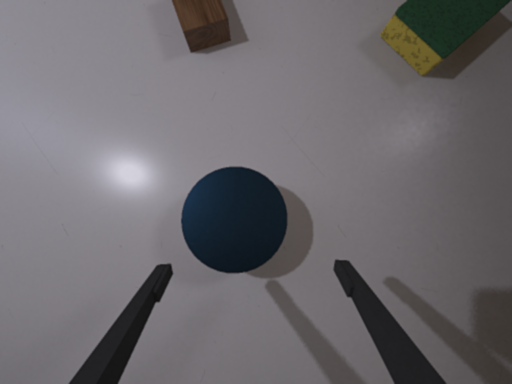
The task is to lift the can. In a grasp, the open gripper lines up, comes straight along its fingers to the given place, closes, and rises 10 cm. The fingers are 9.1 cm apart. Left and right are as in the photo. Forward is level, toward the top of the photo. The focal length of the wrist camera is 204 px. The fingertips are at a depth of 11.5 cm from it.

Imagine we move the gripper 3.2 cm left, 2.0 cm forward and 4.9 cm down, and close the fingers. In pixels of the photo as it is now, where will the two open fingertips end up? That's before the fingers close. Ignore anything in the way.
(158, 228) and (270, 226)

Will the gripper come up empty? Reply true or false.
true

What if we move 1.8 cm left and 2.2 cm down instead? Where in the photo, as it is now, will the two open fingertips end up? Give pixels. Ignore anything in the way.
(158, 260) and (294, 257)

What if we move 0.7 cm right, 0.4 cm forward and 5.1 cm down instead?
(205, 248) and (317, 245)

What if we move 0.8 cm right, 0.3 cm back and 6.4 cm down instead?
(209, 254) and (313, 252)

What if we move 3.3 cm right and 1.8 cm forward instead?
(231, 235) and (387, 231)

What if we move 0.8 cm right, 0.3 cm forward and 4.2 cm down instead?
(204, 251) and (322, 248)

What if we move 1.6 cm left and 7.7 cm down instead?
(187, 249) and (284, 247)

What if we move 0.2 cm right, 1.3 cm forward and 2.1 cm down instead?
(189, 241) and (323, 238)

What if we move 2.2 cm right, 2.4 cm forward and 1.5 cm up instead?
(206, 225) and (385, 222)
